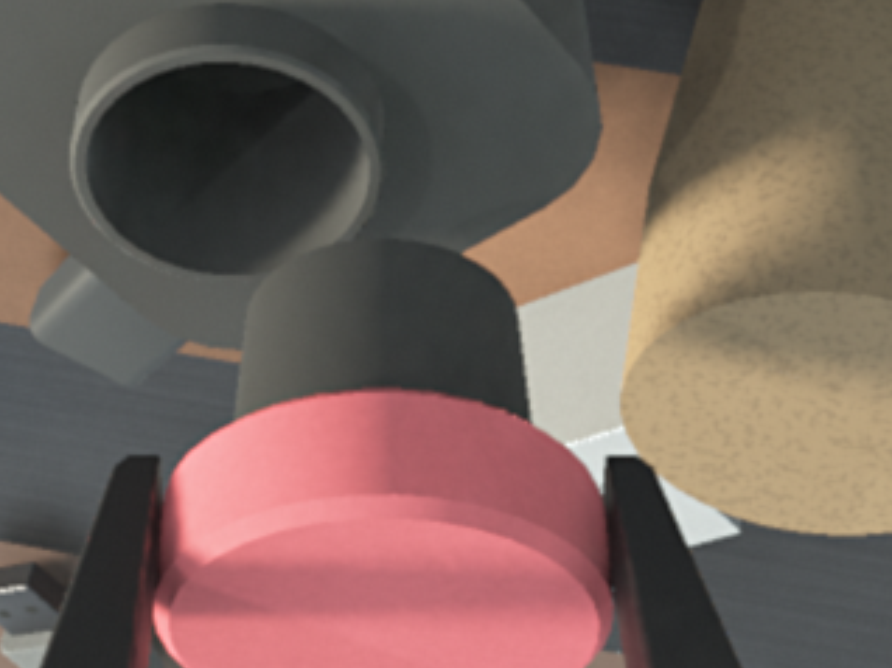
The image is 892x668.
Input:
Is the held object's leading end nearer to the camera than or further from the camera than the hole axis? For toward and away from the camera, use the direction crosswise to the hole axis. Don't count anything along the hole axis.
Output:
Further

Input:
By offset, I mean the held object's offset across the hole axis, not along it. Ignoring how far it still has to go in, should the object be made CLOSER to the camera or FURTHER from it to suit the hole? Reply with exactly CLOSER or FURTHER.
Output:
CLOSER
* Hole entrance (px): (227, 173)
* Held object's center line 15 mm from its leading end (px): (382, 504)
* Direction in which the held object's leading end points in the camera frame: [0.02, -0.70, 0.71]

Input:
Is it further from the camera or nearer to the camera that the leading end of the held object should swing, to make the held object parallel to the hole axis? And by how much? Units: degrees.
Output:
Further, 7°

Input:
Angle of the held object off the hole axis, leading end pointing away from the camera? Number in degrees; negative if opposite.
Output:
-7
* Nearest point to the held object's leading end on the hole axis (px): (219, 278)

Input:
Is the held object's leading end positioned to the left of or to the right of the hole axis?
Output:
Right

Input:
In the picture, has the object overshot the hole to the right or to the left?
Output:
It has overshot to the right.
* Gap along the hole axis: 11 mm
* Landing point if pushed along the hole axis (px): (380, 219)
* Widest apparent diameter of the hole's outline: 283 px
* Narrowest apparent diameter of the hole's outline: 212 px
